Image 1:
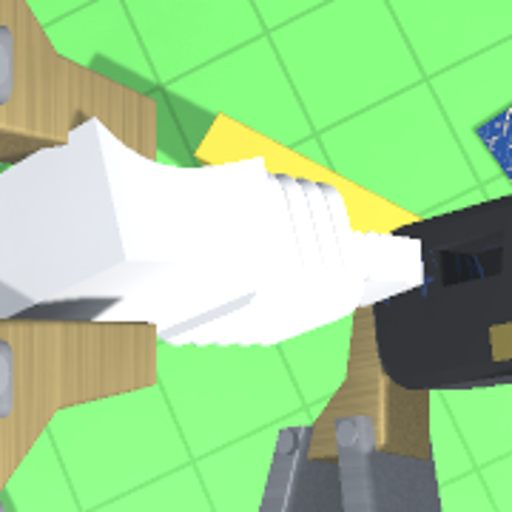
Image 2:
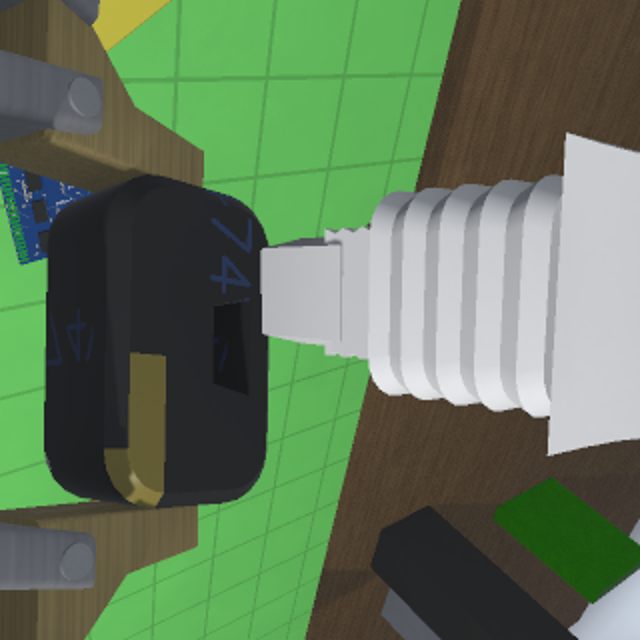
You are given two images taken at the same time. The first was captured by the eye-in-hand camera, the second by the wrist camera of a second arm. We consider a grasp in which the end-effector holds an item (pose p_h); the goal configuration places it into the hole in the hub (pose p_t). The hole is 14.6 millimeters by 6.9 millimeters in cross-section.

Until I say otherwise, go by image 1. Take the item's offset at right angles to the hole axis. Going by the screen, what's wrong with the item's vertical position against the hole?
It's low
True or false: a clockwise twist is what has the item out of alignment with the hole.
False
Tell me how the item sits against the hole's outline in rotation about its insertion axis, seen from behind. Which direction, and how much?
Counterclockwise, 8 degrees
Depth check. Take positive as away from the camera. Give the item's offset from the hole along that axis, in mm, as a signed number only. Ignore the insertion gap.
+5.4
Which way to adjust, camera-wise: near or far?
Near.
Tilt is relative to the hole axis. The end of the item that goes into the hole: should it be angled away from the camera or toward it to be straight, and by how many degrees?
Toward the camera, 8°
